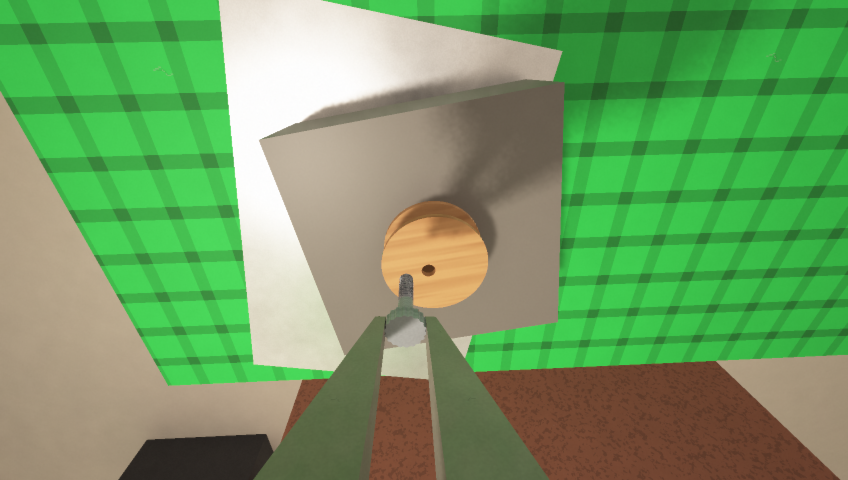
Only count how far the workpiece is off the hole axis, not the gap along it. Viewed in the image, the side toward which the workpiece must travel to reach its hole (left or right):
Right
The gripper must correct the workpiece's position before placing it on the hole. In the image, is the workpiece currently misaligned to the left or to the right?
To the left
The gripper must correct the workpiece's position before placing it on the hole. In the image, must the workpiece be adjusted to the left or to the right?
To the right
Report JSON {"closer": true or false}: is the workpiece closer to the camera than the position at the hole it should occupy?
{"closer": true}
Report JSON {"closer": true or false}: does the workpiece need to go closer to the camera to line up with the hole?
{"closer": false}
